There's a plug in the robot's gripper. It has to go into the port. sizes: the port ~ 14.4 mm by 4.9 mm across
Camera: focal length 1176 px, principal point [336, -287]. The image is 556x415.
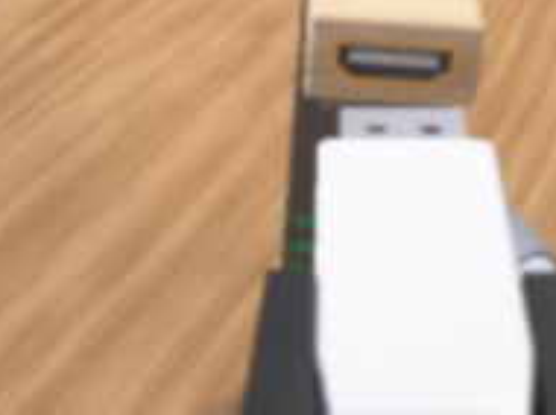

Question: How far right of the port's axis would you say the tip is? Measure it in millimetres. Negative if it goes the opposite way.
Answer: +0.3
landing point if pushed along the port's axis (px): [397, 73]
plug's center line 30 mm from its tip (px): [417, 325]
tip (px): [401, 123]
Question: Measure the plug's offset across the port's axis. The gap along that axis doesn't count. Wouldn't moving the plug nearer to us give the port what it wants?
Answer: Yes
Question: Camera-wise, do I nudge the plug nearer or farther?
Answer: nearer
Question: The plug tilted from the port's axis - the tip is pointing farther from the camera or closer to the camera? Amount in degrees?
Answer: farther, 2 deg
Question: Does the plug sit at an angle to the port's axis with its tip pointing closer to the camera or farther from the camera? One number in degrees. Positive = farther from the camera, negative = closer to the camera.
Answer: +2
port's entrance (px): [394, 63]
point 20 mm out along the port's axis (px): [402, 175]
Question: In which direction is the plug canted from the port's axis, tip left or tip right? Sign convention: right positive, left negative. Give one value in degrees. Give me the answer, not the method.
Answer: 0
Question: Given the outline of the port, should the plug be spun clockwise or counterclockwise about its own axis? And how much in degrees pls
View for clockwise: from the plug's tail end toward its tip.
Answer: clockwise, 4 deg
